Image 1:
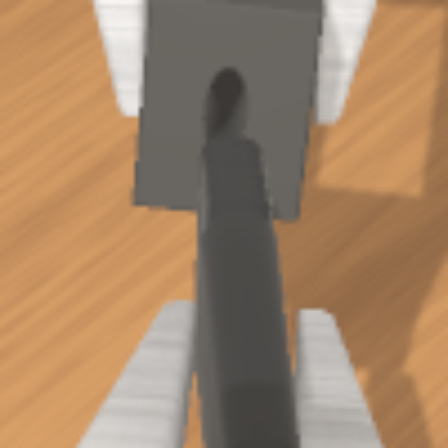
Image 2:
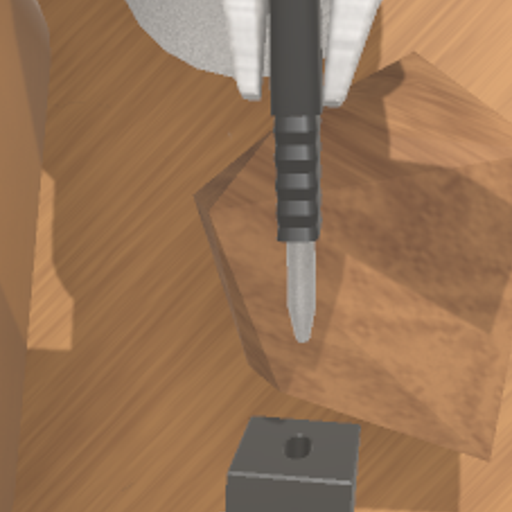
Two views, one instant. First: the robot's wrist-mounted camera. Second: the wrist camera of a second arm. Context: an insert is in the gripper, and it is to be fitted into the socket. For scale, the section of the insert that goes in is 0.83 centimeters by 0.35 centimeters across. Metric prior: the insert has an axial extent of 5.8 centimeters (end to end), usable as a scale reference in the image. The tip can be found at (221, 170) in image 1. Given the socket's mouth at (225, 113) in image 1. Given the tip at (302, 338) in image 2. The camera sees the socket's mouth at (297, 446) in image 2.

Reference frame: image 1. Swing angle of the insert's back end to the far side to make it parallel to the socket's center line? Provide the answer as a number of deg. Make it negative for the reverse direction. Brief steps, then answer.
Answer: If it were straight, the insert would be seen about 21° from end-on
It's seen about 22° from end-on
Its back end leans 22 - 21 = 1° to the far side, so its tip points to the near side
So: -1

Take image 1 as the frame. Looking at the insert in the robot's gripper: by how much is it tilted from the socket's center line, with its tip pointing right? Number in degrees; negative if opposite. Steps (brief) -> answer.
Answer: Tip at (221, 170)
30 mm back along its center line: (237, 321)
If it were straight, that would be at (209, 317)
The difference has a component of 27.8 px right
At about 13.7 px/mm, that's 27.8 / 13.7 = 2.0 mm
Its back end leans asin(2.0 / 30) = 4° that way, so its tip points left
So: -4

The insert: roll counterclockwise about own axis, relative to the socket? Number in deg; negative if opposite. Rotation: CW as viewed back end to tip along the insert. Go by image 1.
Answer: +3
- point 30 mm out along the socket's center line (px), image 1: (215, 237)
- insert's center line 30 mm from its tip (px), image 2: (297, 87)
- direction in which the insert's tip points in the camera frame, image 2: [0.03, 0.91, 0.42]
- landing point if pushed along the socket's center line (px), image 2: (297, 445)
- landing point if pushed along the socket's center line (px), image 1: (225, 113)
